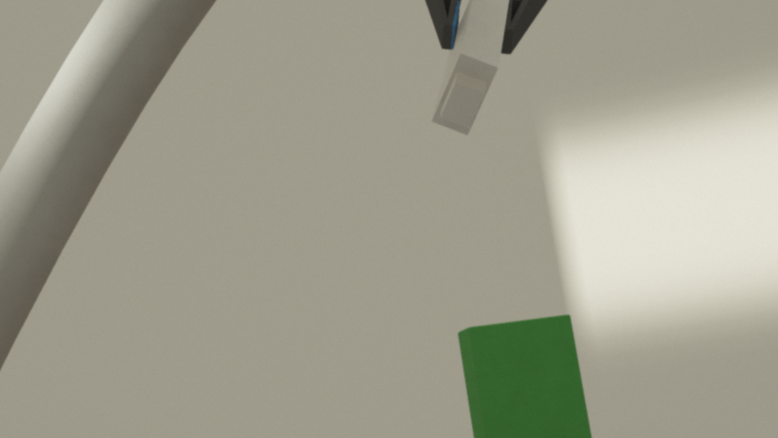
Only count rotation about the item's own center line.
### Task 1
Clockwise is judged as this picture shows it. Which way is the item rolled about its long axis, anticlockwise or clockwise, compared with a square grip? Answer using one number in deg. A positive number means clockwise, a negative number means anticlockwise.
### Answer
+17
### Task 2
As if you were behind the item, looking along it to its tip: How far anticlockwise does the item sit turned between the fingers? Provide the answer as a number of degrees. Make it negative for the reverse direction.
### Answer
+17
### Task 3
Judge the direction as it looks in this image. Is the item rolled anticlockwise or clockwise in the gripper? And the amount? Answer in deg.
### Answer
17 degrees clockwise
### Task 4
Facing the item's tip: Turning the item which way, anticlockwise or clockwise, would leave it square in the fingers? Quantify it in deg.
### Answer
17 degrees anticlockwise
